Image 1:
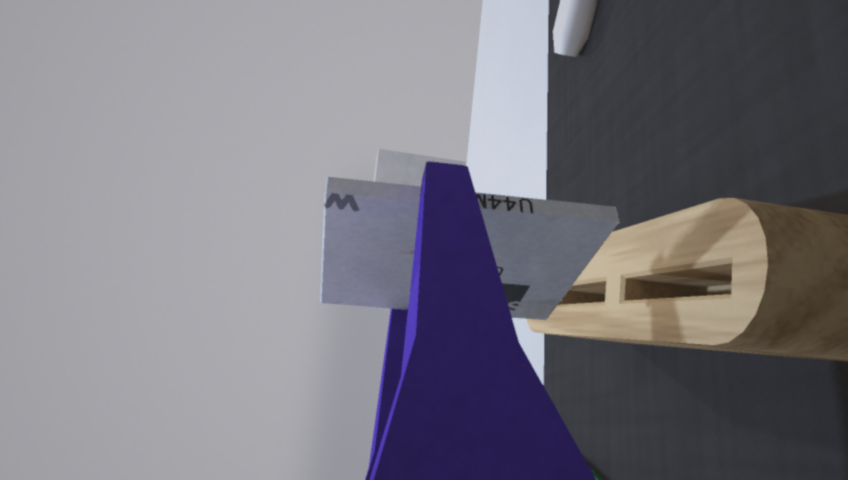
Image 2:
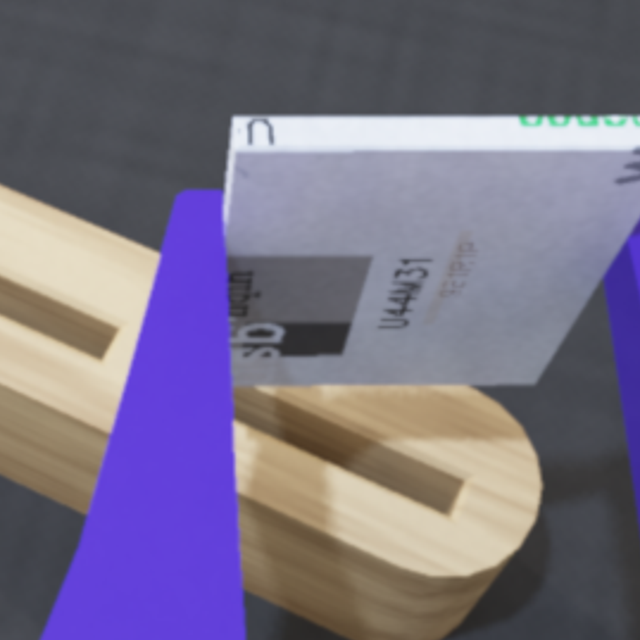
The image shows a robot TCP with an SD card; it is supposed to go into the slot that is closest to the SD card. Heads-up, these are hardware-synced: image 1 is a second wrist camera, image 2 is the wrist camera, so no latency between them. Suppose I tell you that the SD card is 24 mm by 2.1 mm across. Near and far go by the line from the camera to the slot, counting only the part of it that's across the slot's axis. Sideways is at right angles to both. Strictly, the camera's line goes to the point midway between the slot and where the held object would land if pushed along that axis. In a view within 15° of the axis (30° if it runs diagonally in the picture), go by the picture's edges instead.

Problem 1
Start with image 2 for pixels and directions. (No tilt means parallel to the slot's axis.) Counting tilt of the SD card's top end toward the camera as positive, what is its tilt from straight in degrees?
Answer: 2.1°
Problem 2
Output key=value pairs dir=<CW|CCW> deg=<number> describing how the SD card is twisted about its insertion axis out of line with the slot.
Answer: dir=CCW deg=26.4
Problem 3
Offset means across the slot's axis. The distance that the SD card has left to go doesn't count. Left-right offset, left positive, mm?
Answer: -2.6 mm
